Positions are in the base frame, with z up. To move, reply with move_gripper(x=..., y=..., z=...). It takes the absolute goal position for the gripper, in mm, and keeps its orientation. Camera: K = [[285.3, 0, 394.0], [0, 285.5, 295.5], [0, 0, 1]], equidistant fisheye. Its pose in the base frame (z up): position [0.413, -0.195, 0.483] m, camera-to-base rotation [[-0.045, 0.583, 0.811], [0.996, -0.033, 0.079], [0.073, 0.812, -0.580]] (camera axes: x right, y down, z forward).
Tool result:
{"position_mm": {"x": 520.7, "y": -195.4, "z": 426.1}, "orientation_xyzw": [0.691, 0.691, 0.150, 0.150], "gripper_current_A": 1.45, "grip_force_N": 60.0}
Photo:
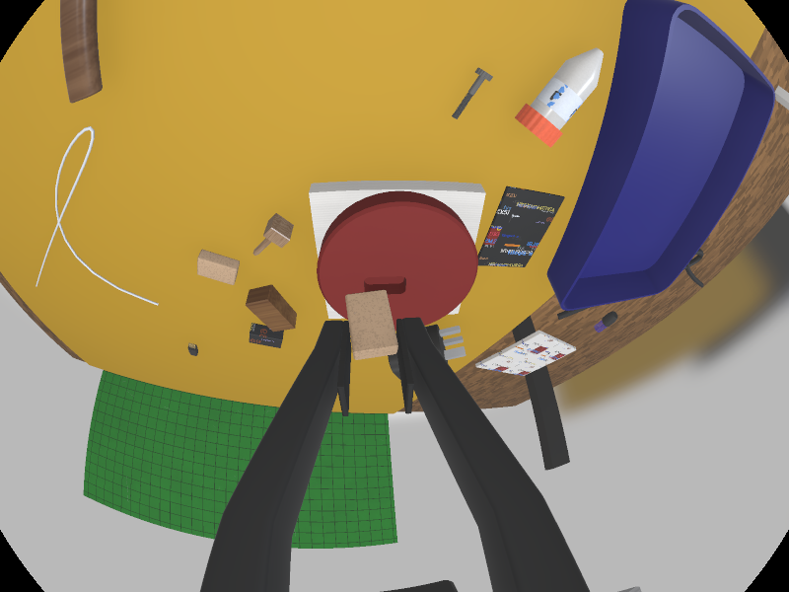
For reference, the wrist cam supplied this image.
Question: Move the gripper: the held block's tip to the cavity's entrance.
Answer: move_gripper(x=532.8, y=-185.5, z=411.0)
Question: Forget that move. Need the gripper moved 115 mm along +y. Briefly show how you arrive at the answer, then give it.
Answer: Now at {"x": 520.7, "y": -195.4, "z": 426.1}
Move by {"x": 0.0, "y": 115.0, "z": 0.0}
x: 520.7 + 0.0 = 520.7
y: -195.4 + 115.0 = -80.4
z: 426.1 + 0.0 = 426.1
Final answer: move_gripper(x=520.7, y=-80.4, z=426.1)
